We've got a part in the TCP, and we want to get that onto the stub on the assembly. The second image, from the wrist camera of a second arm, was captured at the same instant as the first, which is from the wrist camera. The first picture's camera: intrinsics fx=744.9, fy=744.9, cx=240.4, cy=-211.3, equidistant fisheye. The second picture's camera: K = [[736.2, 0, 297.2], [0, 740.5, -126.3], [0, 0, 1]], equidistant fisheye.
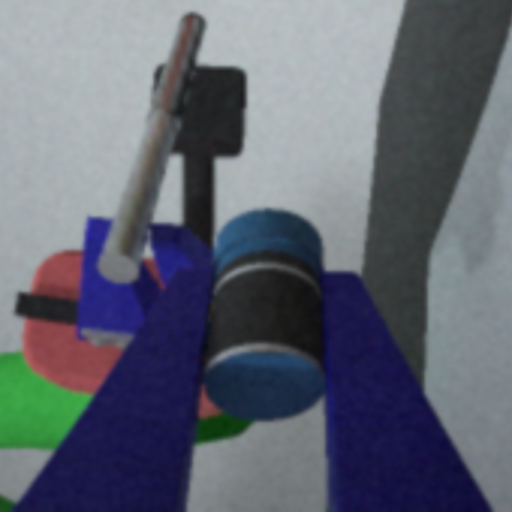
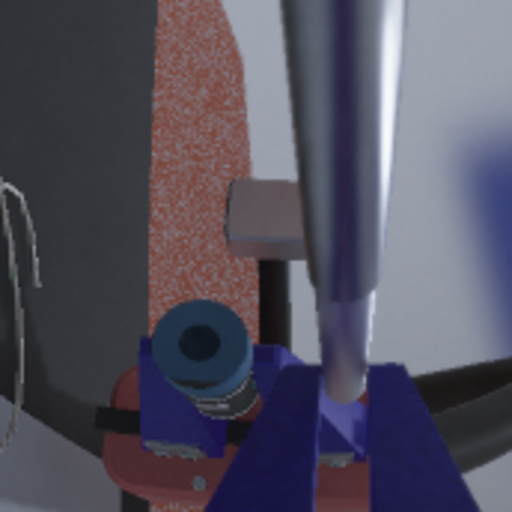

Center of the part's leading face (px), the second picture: (199, 342)
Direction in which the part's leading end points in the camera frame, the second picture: [-0.05, -0.80, -0.59]
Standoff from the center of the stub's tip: 0.2 mm
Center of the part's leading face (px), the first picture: (268, 248)
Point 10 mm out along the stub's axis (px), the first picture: (107, 302)
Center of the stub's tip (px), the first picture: (118, 268)
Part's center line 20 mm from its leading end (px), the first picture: (266, 322)
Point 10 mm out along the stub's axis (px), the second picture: (343, 396)
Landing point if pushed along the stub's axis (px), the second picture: (199, 342)
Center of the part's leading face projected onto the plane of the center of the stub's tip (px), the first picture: (268, 247)
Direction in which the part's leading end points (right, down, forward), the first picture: [0.05, -0.07, 1.00]
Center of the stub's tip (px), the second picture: (344, 385)
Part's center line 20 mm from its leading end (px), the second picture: (214, 368)

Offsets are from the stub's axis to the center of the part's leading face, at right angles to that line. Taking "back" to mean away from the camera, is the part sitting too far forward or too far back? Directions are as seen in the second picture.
too far back

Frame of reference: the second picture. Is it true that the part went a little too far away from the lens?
Yes
